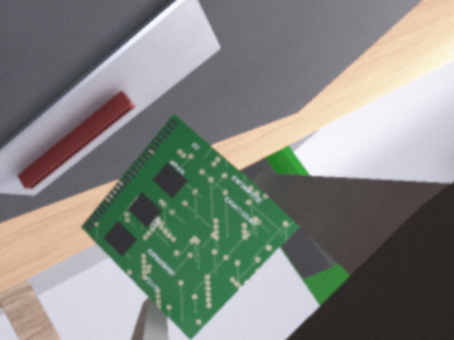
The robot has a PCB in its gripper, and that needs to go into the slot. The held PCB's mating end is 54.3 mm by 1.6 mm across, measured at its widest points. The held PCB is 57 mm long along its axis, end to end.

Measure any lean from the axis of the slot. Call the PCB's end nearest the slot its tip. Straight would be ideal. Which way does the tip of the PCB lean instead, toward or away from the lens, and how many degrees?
Away from the lens, 4°

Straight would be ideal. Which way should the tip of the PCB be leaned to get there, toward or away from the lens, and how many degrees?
Toward the lens, 4°

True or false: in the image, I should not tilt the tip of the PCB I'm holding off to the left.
True

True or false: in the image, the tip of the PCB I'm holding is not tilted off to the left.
False

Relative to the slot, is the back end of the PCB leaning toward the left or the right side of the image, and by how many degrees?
Toward the right side, 13 degrees

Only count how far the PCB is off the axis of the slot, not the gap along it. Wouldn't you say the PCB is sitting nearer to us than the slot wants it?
Yes

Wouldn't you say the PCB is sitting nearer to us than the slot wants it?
Yes

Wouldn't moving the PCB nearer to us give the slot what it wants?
No

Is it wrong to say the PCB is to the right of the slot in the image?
No
